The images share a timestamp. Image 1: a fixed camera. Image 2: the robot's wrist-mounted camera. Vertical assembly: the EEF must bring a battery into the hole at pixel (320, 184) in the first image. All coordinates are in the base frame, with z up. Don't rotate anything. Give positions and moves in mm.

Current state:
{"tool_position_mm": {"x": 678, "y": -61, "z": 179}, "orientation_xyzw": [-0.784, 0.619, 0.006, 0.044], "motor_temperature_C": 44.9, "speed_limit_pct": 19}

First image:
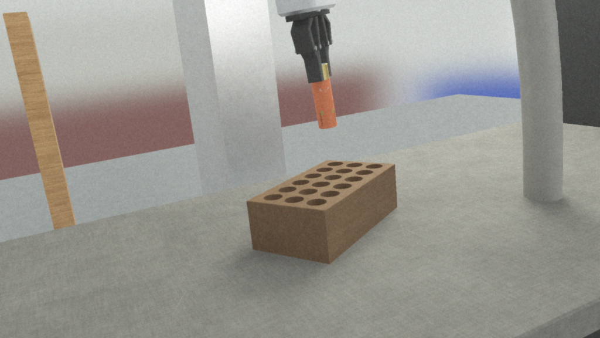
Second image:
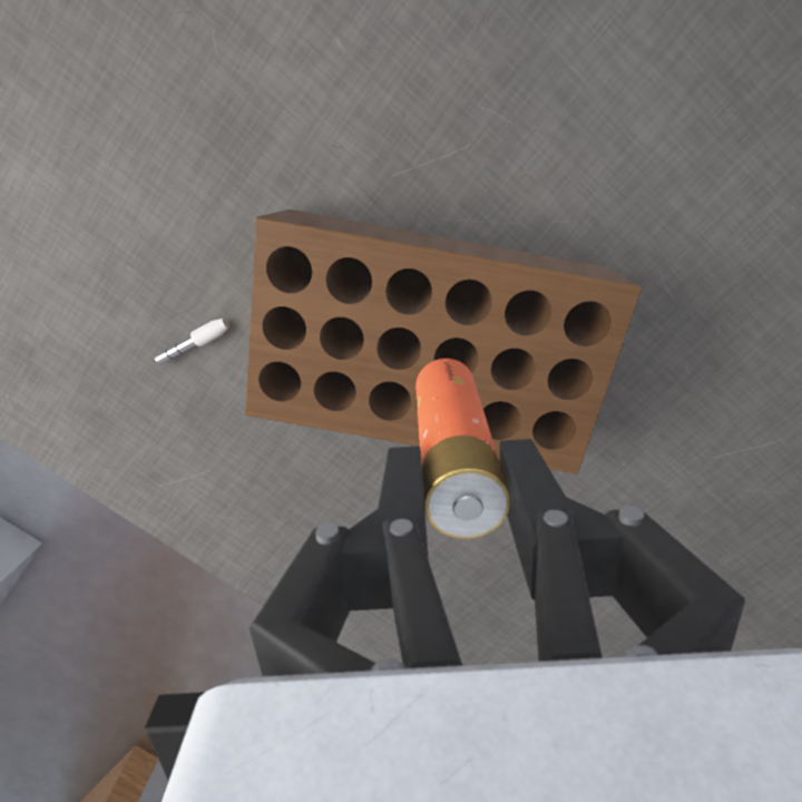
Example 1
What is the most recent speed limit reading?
19%
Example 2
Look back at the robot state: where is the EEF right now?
{"x": 678, "y": -61, "z": 179}
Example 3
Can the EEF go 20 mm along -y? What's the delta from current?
{"x": 0, "y": -20, "z": 0}
